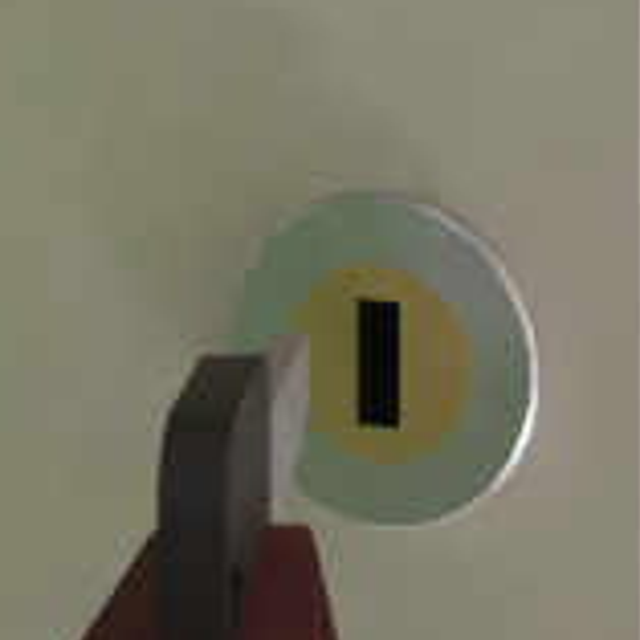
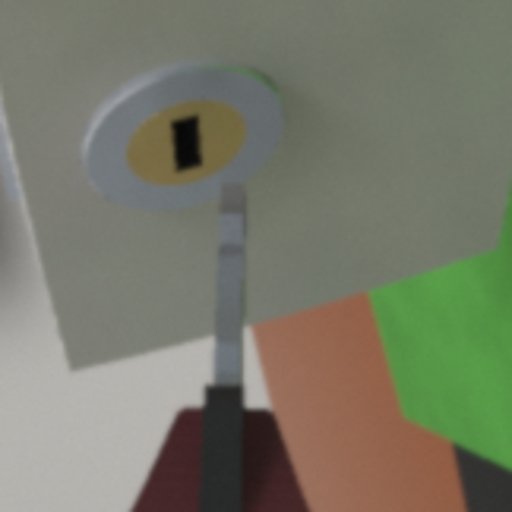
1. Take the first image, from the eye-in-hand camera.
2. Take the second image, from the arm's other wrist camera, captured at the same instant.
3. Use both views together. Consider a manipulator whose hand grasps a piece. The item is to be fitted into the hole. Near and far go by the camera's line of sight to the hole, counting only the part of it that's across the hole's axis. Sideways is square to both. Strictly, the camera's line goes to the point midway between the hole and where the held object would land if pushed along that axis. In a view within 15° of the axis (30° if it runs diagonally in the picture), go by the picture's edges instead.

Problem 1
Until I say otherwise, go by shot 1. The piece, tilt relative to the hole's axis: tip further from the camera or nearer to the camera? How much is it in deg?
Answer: 18° further

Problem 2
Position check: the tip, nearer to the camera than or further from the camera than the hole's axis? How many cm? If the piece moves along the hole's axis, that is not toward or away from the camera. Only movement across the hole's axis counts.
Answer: 0.21 cm further

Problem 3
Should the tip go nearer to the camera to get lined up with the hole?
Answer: yes

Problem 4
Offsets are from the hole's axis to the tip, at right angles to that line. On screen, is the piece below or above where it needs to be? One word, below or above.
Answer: above

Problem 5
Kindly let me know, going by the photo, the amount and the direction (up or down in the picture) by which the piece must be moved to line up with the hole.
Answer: Down, 2.7 mm
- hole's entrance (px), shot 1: (378, 363)
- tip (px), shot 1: (291, 383)
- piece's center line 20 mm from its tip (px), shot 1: (257, 465)
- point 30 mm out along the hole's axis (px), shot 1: (184, 519)
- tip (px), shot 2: (233, 188)
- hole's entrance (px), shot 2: (186, 144)
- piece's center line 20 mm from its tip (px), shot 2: (229, 339)
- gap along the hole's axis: 0.77 cm
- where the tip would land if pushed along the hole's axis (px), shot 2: (213, 141)
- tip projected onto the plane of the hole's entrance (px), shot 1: (337, 348)

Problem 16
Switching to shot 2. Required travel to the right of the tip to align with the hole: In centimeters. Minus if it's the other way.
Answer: -0.31

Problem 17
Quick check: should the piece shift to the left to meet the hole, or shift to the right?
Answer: It should shift to the left.

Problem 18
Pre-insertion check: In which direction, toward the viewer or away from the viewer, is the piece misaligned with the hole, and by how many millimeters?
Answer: Away from the viewer, 1.4 mm

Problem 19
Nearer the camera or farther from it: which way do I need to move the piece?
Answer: Nearer the camera.
